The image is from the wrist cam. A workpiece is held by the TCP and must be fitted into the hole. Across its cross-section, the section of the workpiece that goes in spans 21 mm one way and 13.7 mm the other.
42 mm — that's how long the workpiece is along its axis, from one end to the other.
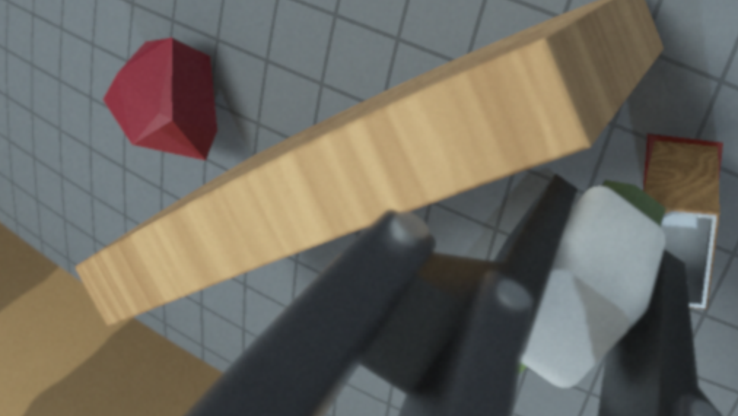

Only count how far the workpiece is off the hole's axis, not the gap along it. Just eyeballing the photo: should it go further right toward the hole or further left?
It should go further right.

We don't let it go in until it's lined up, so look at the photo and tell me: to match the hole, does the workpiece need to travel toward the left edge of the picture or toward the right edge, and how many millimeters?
Toward the right edge, 15 mm

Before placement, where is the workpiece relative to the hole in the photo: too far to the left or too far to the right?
It's too far to the left.

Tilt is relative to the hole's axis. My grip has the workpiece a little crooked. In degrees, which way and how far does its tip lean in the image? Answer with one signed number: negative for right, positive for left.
-4°

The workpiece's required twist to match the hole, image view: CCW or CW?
CCW

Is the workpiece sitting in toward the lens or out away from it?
in

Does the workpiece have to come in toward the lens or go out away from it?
out
